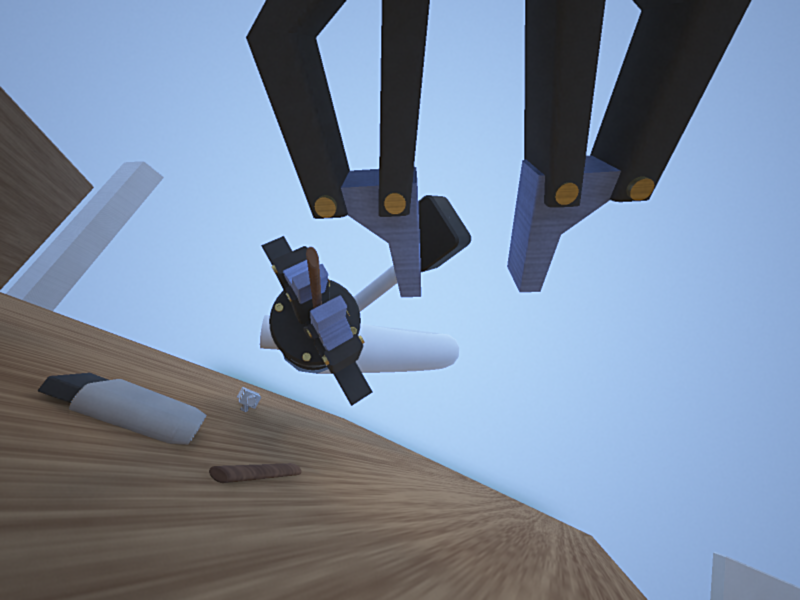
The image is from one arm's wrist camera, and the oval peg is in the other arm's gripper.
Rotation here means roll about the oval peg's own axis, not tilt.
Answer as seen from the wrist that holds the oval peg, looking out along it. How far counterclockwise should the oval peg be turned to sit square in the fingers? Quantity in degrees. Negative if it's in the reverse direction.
-17.3
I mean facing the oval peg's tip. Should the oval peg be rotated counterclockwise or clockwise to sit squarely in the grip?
counterclockwise
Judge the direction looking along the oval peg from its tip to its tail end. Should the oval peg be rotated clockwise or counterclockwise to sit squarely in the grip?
counterclockwise
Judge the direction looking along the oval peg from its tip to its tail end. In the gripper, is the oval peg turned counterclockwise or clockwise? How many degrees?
clockwise, 17.3°
